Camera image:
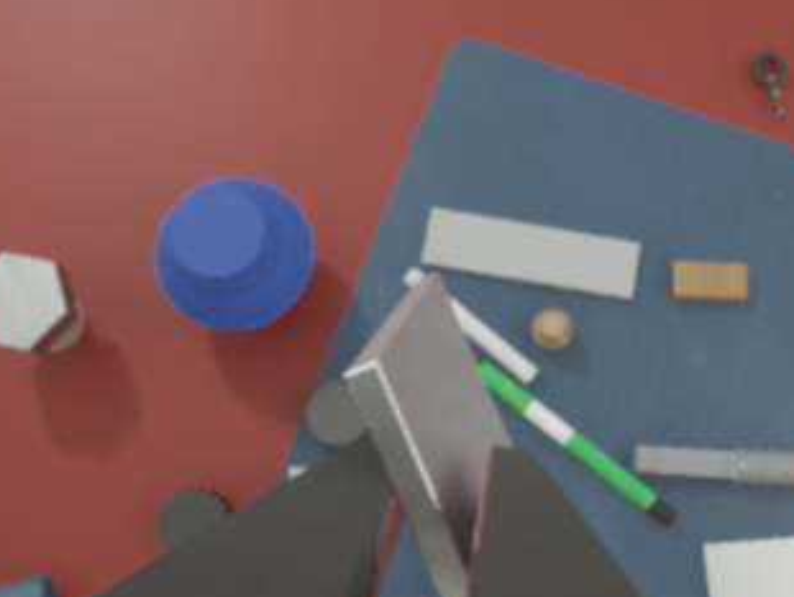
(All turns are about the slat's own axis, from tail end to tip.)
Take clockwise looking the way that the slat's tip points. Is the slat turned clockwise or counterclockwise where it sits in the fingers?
Counterclockwise
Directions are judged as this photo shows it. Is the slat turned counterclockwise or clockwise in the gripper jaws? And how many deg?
Counterclockwise, 30°
